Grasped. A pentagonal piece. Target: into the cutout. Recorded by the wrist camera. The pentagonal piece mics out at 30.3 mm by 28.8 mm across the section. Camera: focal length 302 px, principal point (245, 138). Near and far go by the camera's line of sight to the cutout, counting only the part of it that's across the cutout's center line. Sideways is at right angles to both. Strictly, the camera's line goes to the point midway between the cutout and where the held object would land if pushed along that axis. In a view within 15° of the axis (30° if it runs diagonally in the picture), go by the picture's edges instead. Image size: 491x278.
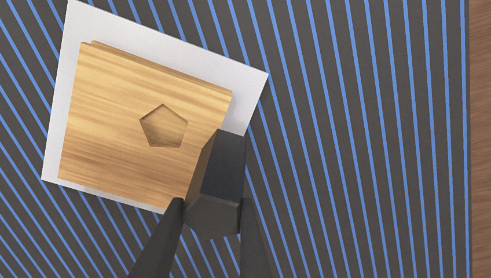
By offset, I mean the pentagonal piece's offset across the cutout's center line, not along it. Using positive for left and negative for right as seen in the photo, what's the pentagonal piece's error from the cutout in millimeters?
-42 mm
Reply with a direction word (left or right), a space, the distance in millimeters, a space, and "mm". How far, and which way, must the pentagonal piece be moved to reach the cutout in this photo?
left 42 mm
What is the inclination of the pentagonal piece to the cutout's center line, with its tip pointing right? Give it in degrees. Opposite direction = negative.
1.3
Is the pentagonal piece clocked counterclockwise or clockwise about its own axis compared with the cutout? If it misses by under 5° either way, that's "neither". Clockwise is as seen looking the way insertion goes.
Counterclockwise
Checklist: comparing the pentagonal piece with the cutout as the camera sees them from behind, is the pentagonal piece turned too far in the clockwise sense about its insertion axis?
No
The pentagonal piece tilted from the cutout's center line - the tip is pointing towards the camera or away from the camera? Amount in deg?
8.5° towards
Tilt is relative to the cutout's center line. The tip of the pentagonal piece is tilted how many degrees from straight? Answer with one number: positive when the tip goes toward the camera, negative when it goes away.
+8.5°
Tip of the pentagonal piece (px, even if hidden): (226, 148)
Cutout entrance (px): (164, 128)
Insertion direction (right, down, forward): [-0.03, -0.37, 0.93]
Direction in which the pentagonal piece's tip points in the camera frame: [0.05, -0.49, 0.87]
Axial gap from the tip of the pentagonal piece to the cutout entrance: 3 mm
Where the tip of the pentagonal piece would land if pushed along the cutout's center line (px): (226, 146)
